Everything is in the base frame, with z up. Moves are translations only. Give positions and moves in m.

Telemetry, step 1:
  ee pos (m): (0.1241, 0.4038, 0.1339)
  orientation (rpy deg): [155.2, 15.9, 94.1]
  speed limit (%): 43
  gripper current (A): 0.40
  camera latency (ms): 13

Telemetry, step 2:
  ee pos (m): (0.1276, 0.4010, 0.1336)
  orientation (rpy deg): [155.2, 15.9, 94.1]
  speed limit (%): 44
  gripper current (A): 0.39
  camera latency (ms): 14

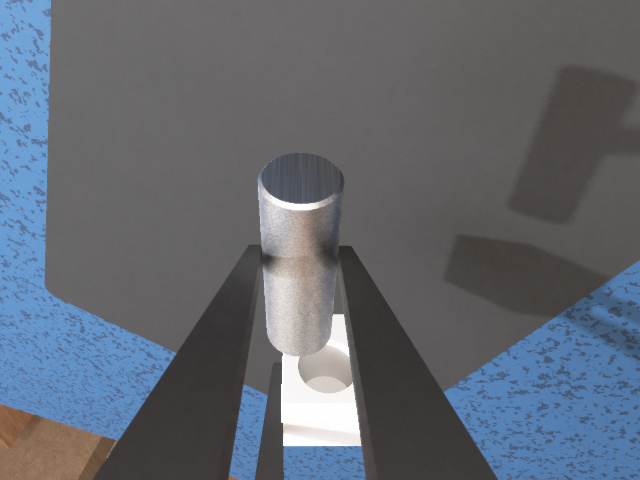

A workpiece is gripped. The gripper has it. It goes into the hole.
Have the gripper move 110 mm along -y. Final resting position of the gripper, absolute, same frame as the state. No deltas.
(0.1276, 0.2910, 0.1336)
